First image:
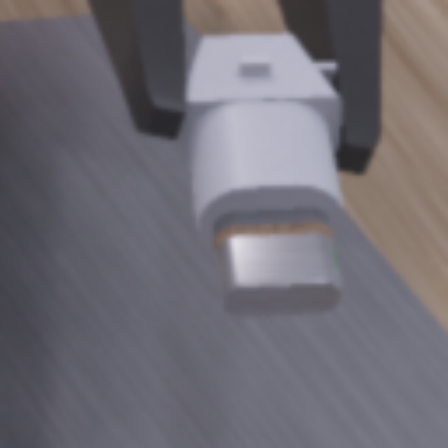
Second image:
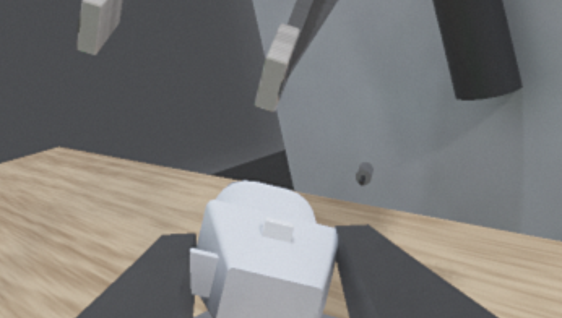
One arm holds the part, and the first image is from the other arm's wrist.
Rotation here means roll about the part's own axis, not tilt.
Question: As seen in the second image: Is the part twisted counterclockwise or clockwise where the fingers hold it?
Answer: clockwise

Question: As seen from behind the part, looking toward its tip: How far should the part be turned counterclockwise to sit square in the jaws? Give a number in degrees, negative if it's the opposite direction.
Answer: +16
